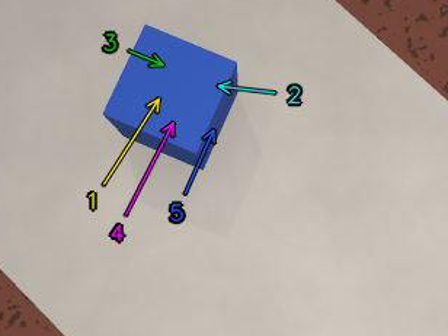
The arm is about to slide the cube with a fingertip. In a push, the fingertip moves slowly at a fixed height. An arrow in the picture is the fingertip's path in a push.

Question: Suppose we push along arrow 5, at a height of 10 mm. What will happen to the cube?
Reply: It slides, and turns counterclockwise by about 40° (seen from above).
